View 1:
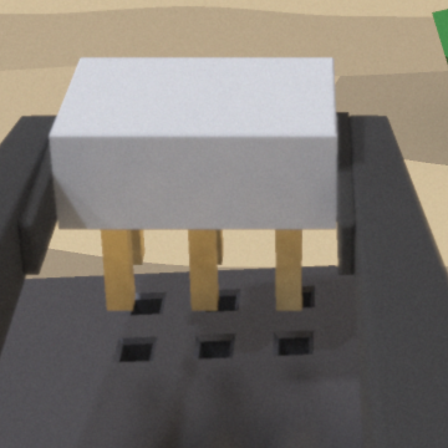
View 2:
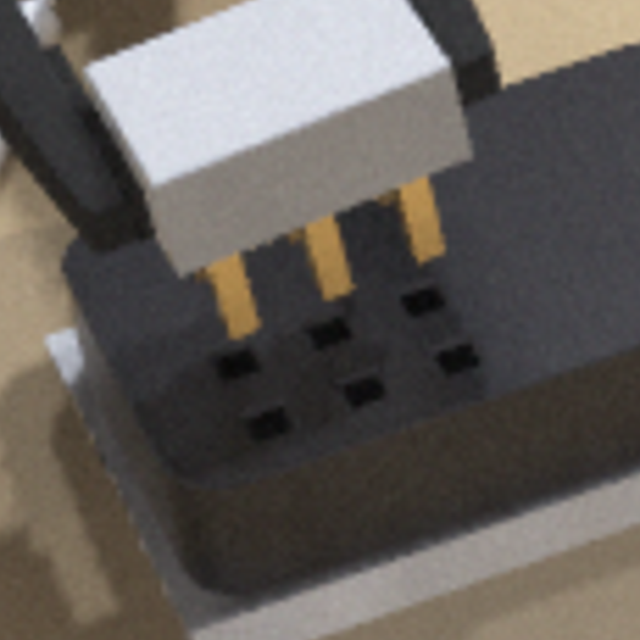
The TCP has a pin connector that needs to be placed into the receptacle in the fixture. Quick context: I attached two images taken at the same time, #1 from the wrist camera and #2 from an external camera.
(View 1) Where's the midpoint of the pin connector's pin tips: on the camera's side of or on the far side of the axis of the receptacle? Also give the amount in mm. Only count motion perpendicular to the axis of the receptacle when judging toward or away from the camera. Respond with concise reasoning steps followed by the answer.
View 1: leading end at [208, 280], receptacle at [217, 322]
View 2: leading end at [316, 258], receptacle at [346, 357]
Let g be the gap along the axis, d the offset away from view 1's camera, and s the offset to the right in view 1
s ≈ -0.6 mm
In view 1 it looks 6.3 mm out along the axis: 0.82 g + 0.58 d = 6.3
In view 2 it looks 12.4 mm out along the axis: 0.76 g - 0.6 d - 0.24 s = 12.4
Solving: g = 11.7 mm, d = -5.6 mm
Answer: 5.6 mm to the camera's side
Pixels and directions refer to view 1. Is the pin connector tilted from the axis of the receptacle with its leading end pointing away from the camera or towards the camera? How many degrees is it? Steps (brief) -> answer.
Leading end at [208, 280]
30 mm back along its center line: [200, 95]
If it were straight, that would be at [186, 97]
The difference has a component of 0.1 px away from the camera
At about 3.11 px/mm, that's 0.1 / 3.11 = 0.0 mm
Its rear end leans asin(0.0 / 30) = 0° that way
Answer: 0°
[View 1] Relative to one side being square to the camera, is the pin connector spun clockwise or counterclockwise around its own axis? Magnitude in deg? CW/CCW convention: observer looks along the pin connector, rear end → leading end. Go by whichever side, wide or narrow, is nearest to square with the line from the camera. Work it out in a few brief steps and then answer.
Across its leading end, its midline runs from [114, 280] to [301, 280]
Square to the camera, that would run from [113, 285] to [301, 275]
So it's rolled about 5° clockwise
Answer: 5° clockwise
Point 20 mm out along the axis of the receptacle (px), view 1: [204, 212]
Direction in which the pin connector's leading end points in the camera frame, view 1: [0.00, 0.90, 0.44]
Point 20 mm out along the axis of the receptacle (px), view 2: [323, 230]
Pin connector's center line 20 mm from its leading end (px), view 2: [282, 132]
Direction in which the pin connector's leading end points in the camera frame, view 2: [0.19, 0.75, 0.64]
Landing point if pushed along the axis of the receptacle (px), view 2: [329, 331]
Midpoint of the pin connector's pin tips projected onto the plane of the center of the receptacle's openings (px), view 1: [215, 344]
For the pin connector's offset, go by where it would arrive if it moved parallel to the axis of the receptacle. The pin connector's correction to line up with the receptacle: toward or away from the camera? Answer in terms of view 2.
Toward
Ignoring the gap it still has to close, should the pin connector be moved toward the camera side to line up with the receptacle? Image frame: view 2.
Yes
